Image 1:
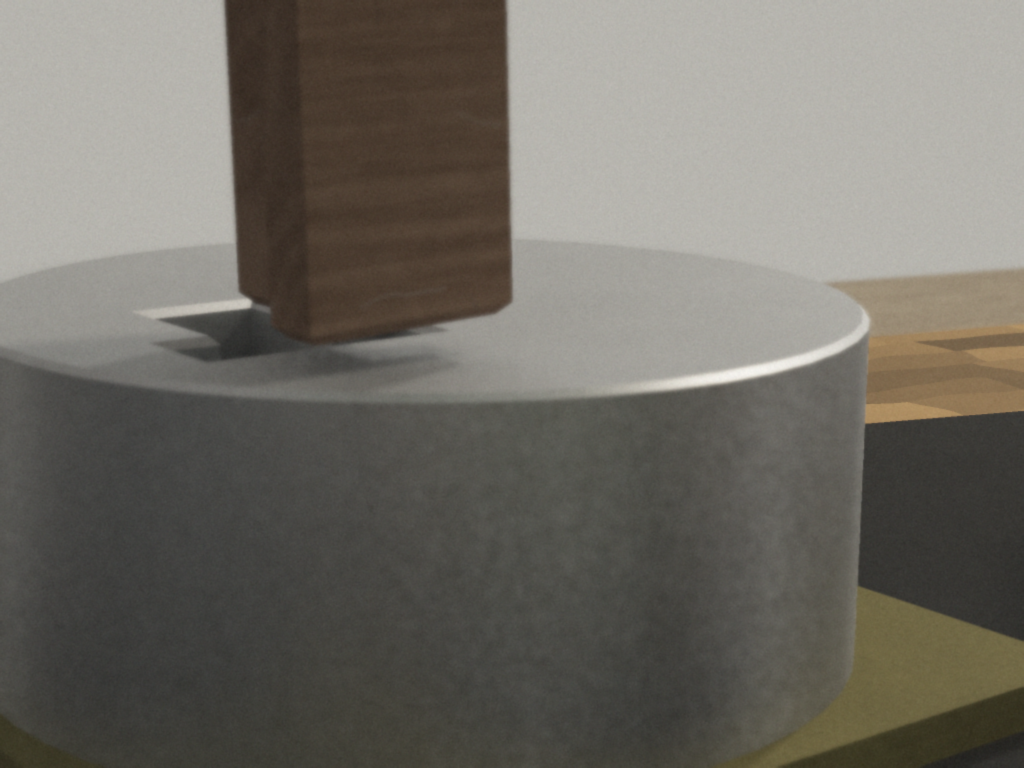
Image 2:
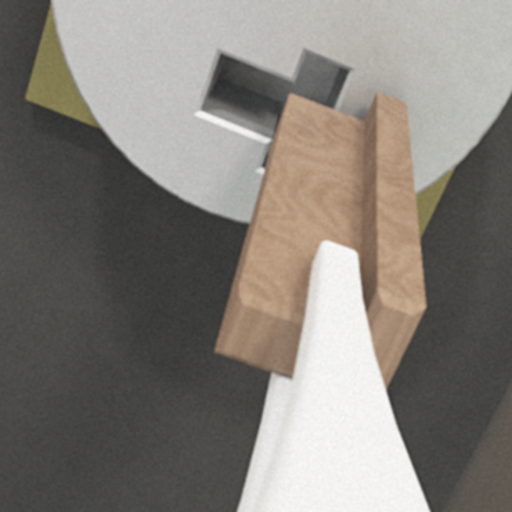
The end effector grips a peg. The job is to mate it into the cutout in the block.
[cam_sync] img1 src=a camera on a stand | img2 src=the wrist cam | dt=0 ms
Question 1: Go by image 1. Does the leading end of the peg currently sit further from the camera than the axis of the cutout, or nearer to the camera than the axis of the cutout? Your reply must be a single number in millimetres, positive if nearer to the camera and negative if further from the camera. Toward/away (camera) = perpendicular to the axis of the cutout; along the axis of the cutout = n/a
11.9
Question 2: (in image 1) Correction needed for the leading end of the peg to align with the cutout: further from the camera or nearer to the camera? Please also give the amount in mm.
Further, 11.9 mm
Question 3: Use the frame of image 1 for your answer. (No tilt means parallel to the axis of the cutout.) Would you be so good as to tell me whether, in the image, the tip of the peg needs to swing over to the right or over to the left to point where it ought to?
It needs to swing 2° over to the left.
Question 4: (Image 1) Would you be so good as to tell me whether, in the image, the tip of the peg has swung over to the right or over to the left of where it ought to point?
It has swung 2° over to the right.
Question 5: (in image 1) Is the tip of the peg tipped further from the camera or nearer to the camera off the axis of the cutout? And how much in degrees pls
Further, 1 degree
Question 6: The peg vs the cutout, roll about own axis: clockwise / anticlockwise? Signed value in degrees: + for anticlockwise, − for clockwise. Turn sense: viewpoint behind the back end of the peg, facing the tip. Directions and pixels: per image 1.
1
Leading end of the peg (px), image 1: (345, 313)
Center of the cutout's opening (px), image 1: (260, 324)
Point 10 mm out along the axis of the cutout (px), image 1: (258, 226)
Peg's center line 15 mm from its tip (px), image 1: (339, 157)
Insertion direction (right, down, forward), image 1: [-0.01, 0.98, 0.21]
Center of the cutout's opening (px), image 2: (268, 106)
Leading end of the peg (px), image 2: (333, 133)
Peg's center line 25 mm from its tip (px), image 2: (329, 173)
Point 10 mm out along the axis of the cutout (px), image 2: (264, 119)
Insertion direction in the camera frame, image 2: [0.07, -0.46, 0.88]
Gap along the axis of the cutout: 3.2 mm
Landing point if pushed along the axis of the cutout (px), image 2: (334, 129)
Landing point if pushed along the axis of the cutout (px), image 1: (345, 345)
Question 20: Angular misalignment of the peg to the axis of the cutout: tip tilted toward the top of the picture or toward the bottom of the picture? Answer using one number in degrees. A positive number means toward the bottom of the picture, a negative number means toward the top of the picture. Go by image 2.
-2
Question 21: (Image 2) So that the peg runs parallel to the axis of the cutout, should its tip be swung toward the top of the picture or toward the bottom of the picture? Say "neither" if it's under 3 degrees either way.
neither
